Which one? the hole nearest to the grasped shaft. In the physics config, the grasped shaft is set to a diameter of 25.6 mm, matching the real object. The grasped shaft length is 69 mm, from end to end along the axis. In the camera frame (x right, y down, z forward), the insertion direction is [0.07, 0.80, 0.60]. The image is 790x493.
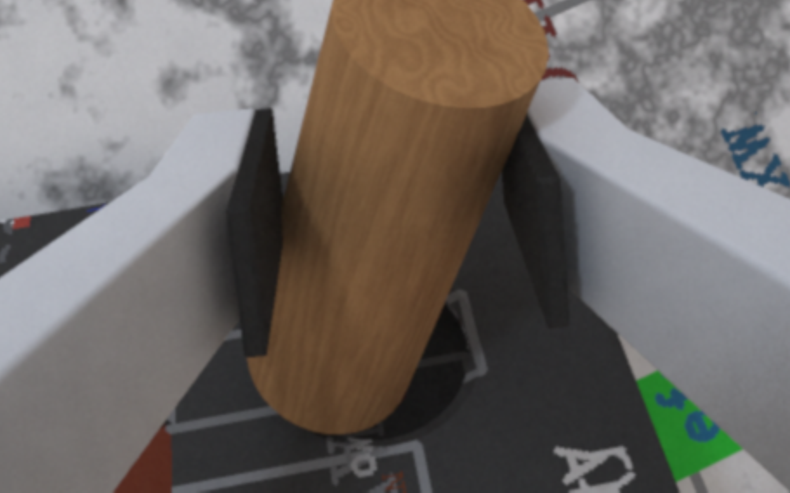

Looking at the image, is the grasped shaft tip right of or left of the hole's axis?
Left

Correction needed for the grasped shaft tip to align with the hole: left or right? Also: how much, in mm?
7 mm right
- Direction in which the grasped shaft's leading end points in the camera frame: [-0.21, 0.76, 0.61]
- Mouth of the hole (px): (375, 347)
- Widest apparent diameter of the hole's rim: 187 px
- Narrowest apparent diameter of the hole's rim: 163 px
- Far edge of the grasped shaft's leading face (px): (322, 282)
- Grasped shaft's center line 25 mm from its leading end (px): (363, 255)

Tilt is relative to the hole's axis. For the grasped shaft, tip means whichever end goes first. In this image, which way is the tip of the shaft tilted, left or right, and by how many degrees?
Left, 16 degrees

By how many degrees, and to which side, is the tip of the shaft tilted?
16° to the left
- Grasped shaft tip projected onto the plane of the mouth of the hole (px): (332, 368)
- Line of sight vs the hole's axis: 34°
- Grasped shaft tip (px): (329, 353)

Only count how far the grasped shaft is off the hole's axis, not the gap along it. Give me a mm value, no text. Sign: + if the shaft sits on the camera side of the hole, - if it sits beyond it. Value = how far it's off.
2

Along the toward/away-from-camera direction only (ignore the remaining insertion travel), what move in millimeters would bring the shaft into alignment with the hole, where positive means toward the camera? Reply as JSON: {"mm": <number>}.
{"mm": -2}
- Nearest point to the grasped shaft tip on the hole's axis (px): (373, 333)

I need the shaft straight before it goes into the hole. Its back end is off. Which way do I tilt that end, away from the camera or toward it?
Away from the camera.

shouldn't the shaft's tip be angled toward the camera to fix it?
yes
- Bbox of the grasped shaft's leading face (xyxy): [247, 282, 410, 433]
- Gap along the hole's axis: 4 mm
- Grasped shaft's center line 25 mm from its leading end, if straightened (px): (311, 249)
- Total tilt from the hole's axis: 17°
